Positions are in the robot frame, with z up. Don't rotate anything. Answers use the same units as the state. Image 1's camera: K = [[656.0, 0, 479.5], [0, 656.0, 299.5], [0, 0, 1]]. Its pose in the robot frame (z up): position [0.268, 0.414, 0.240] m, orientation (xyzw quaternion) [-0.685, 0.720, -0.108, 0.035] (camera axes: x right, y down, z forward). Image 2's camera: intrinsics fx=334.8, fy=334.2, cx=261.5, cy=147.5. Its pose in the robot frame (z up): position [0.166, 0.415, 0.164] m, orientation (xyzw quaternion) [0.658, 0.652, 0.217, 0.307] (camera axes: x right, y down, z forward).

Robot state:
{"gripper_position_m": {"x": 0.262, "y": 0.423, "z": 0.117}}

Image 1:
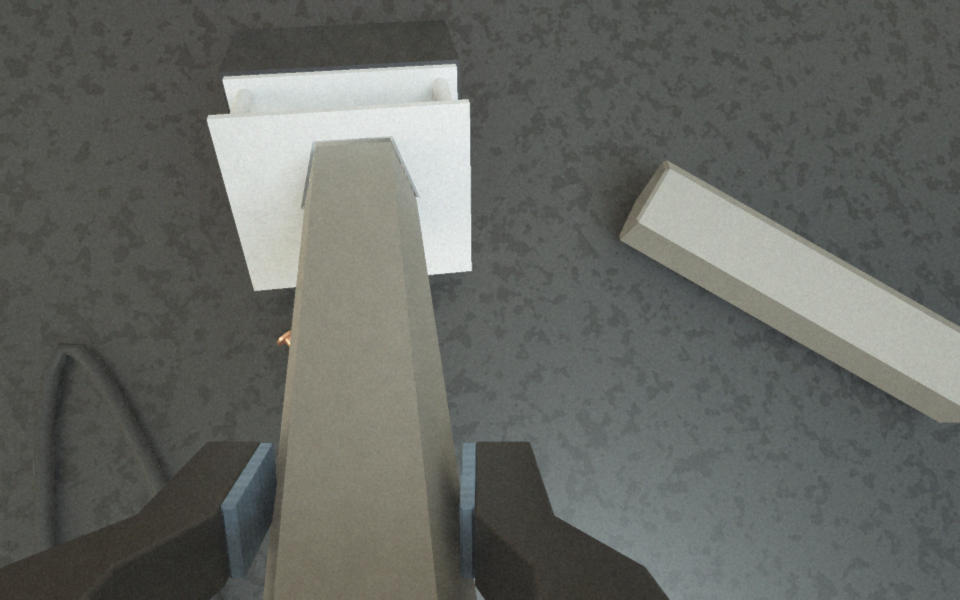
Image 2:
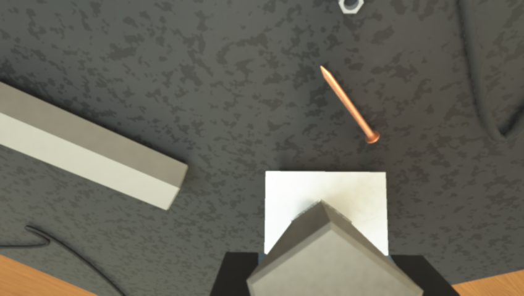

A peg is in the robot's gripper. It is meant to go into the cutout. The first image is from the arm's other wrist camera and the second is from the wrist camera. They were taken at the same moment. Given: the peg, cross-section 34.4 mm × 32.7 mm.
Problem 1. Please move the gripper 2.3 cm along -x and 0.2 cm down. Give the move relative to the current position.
{"x": -0.023, "y": 0.000, "z": -0.002}

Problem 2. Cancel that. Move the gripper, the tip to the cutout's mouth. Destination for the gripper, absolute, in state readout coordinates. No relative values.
{"x": 0.262, "y": 0.423, "z": 0.117}
